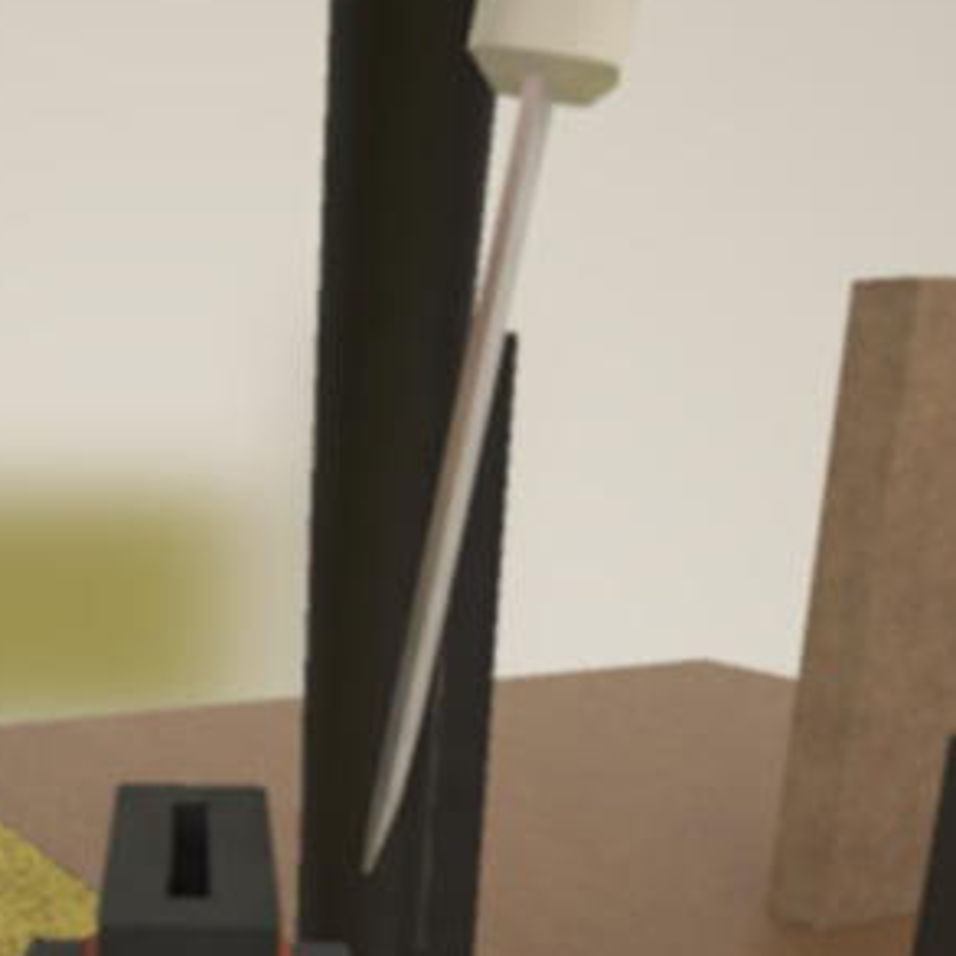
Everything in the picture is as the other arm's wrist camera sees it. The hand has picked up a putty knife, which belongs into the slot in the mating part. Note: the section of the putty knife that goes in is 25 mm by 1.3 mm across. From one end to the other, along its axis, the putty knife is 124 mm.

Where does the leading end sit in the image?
[381, 835]
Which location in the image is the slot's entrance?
[190, 846]
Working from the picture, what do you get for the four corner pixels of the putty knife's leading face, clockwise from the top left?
[391, 802], [397, 803], [369, 872], [362, 870]
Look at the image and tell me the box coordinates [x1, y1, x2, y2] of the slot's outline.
[166, 801, 212, 899]
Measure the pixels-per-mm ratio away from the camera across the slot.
3.5
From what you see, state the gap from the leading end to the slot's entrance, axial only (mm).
1.5
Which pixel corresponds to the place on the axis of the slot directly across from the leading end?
[190, 832]
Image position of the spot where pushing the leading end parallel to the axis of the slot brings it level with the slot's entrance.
[380, 848]
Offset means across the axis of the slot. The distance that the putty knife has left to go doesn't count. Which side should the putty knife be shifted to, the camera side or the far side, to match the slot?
The camera side, 1.7 mm.
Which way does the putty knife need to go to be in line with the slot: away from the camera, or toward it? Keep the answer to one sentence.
It needs to go toward the camera.
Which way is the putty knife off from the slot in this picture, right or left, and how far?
Right, 19.7 mm
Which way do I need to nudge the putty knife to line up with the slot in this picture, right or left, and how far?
Left, 19.7 mm
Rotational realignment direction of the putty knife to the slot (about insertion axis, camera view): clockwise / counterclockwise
counterclockwise
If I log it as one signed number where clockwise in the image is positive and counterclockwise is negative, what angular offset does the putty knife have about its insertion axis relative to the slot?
14°
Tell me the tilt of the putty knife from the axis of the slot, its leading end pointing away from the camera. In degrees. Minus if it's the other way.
1
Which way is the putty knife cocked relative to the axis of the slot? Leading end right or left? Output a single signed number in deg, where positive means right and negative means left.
-7
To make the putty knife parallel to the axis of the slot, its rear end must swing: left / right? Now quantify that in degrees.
7° left
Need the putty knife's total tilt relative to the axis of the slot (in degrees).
7
